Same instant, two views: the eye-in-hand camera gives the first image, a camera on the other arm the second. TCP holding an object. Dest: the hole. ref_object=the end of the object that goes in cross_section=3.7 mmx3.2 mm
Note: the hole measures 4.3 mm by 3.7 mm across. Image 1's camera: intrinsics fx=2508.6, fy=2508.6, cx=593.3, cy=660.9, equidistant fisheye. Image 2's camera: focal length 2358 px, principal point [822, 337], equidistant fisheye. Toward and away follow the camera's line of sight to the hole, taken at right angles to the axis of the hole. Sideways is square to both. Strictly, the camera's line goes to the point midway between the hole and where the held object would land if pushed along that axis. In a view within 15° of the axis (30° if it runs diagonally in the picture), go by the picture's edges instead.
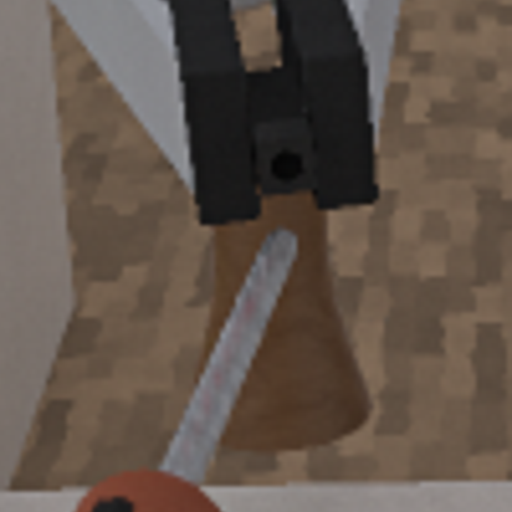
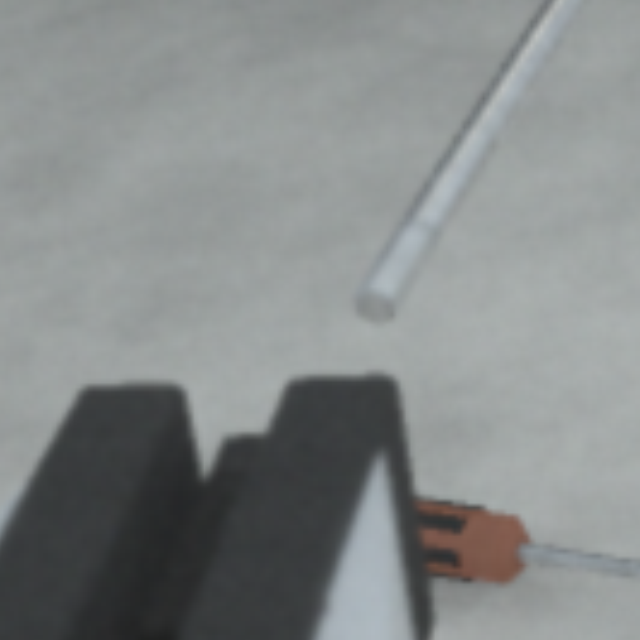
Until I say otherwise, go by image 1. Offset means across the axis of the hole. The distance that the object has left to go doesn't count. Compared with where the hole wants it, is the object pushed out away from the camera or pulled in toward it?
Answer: Pulled in
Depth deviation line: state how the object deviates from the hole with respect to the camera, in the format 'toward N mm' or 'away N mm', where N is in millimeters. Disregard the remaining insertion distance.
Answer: toward 1.5 mm
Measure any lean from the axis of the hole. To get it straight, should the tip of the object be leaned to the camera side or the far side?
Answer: Lean it 10° to the camera side.
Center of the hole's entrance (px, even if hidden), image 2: [278, 477]
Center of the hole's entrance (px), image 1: [287, 166]
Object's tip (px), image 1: [282, 243]
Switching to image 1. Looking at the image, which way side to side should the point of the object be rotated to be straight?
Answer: Left
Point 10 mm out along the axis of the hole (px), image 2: [306, 407]
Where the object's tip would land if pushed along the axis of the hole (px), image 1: [262, 160]
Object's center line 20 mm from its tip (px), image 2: [457, 173]
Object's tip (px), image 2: [372, 308]
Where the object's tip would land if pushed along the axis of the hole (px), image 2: [314, 462]
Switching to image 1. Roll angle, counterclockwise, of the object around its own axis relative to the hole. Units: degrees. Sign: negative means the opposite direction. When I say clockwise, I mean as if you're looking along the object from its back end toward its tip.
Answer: 0
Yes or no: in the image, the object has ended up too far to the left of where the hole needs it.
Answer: Yes
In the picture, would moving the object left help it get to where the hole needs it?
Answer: No
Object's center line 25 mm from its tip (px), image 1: [249, 318]
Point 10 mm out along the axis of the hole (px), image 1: [295, 199]
